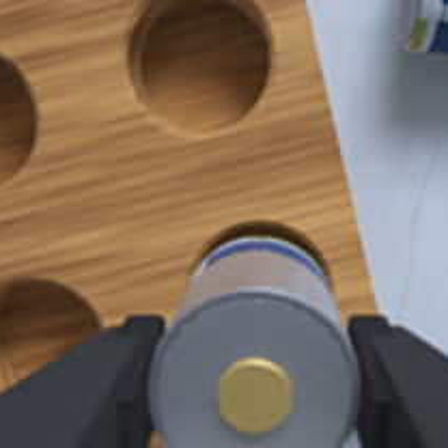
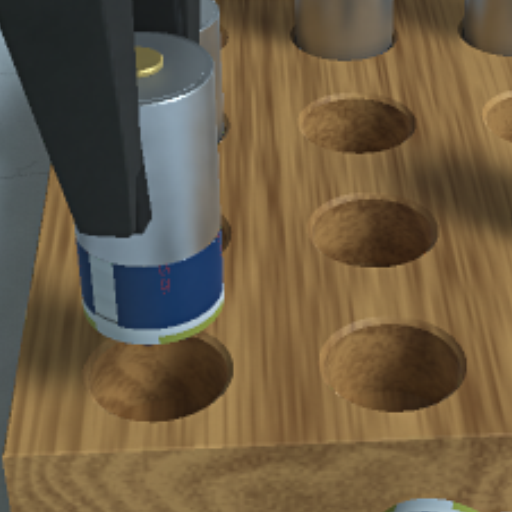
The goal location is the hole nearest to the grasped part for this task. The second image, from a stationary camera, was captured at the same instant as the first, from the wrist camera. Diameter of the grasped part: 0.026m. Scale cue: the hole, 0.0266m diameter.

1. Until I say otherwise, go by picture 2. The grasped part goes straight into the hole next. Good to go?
Yes. It's lined up and straight, so push it straight in.
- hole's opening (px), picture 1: [259, 294]
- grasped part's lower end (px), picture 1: [258, 310]
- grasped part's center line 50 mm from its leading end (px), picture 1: [254, 394]
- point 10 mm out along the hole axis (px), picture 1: [259, 304]
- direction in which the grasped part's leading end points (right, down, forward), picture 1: [0.00, -0.21, 0.98]
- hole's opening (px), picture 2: [158, 371]
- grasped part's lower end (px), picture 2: [154, 302]
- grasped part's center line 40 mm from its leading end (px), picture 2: [140, 117]
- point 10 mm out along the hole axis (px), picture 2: [155, 330]
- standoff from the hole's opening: 16.8 mm
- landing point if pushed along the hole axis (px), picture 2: [159, 371]
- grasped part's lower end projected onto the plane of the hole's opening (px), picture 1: [259, 293]
